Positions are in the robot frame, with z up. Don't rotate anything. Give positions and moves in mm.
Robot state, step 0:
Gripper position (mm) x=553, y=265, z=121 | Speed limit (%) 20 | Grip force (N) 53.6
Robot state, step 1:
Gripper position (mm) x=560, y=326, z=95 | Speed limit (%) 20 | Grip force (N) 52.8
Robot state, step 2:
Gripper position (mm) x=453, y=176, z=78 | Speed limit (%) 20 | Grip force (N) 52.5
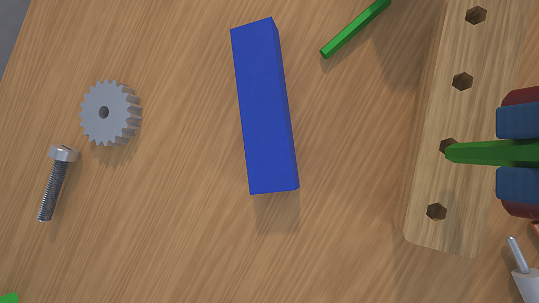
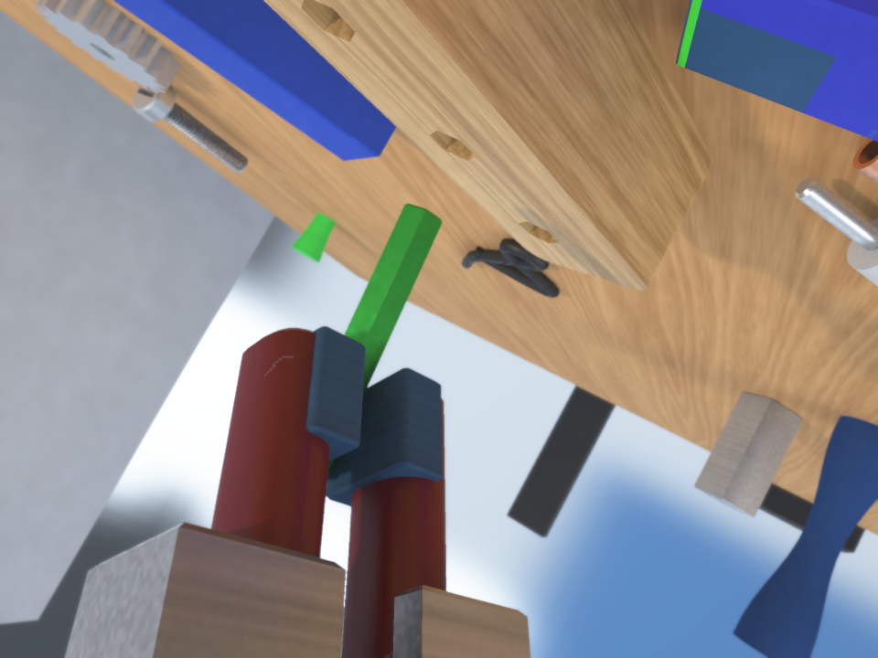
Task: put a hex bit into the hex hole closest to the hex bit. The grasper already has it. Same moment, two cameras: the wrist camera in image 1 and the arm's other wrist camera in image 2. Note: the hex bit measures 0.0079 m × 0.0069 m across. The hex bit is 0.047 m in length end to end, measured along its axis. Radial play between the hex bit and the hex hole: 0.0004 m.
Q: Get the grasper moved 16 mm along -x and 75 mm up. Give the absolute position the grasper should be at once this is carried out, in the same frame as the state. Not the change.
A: x=437, y=176, z=153
